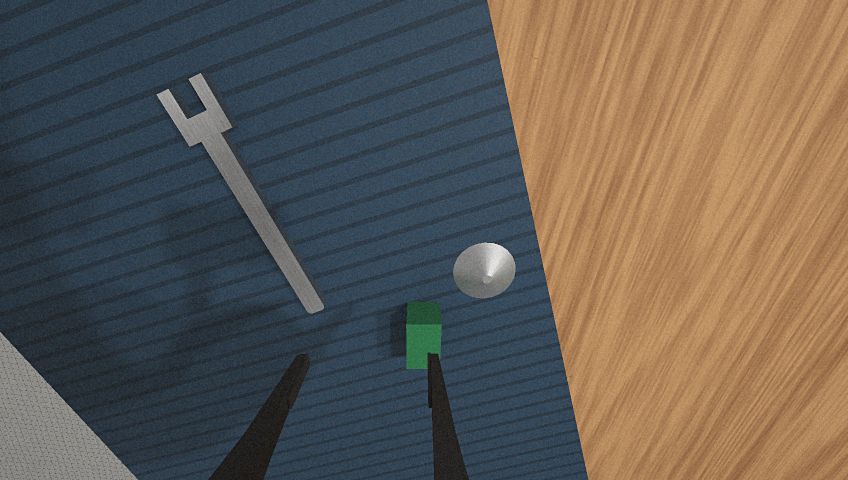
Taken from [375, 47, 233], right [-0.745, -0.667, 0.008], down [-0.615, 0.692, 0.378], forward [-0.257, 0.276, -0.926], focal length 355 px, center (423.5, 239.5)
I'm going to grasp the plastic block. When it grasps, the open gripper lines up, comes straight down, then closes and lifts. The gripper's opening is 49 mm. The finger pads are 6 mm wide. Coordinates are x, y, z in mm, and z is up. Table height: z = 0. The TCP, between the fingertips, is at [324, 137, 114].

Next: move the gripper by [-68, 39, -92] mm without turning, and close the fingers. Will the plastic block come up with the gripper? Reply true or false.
true

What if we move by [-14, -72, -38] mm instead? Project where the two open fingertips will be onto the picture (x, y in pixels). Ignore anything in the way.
[446, 227] and [550, 226]

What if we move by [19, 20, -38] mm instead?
[277, 311] and [372, 311]

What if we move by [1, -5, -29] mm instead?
[331, 311] and [431, 310]

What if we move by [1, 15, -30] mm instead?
[307, 334] and [404, 333]

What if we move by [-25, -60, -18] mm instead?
[450, 278] and [562, 277]

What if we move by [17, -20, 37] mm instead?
[265, 373] and [433, 371]

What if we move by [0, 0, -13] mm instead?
[317, 340] and [426, 339]
